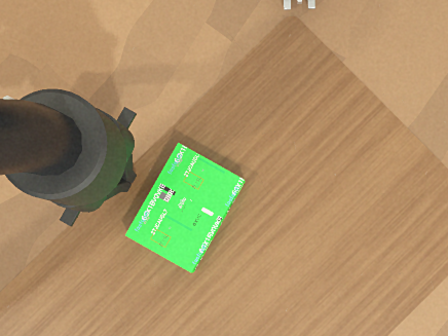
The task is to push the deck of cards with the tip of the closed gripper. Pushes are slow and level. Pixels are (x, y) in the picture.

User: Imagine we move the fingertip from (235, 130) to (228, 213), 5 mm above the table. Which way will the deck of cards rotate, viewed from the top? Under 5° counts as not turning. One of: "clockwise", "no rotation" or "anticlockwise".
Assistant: clockwise

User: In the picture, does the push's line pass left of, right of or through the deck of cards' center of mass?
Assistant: Right of it
